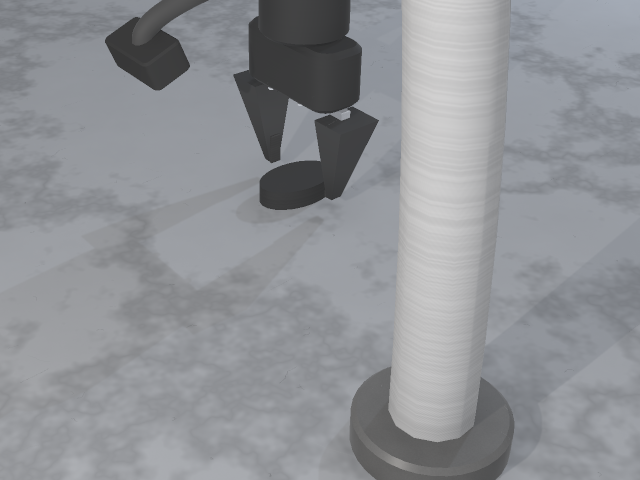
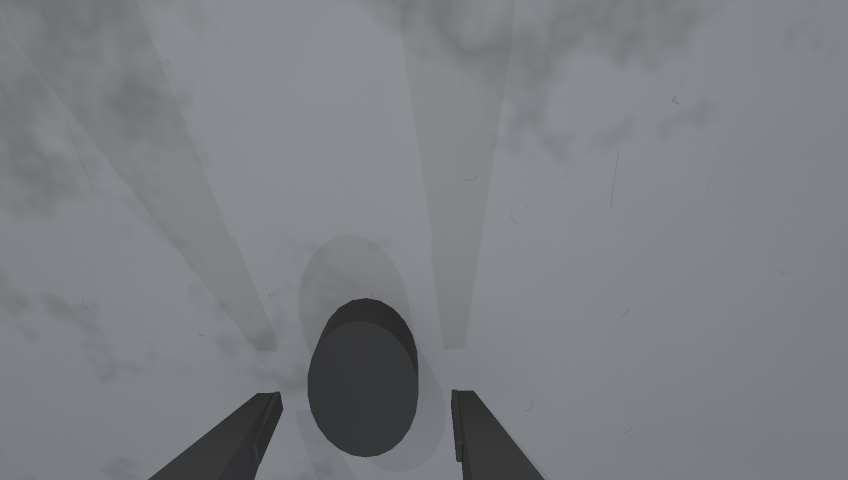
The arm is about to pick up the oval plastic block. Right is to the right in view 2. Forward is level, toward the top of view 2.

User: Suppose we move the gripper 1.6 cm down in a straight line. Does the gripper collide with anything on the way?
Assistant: Yes
